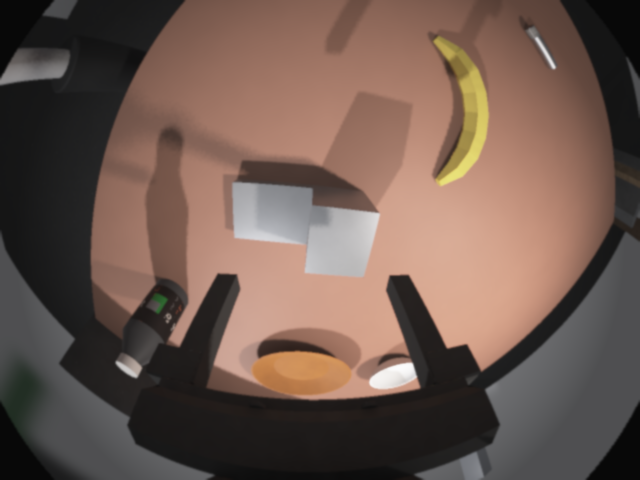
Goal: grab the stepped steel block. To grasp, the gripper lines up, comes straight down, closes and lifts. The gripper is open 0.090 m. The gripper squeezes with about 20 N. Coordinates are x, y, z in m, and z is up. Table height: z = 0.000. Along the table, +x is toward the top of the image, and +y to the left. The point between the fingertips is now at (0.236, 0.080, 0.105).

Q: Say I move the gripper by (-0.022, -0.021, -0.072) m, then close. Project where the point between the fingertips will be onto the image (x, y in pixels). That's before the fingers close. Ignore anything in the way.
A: (336, 251)

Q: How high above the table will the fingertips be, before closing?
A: 0.033 m

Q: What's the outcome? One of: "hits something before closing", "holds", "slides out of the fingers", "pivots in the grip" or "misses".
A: pivots in the grip

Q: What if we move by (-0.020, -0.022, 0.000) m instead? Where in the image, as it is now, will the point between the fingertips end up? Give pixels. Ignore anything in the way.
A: (346, 305)

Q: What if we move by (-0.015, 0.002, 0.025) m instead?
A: (310, 331)

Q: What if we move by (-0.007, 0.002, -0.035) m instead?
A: (311, 259)

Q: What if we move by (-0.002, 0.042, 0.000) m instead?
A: (244, 283)
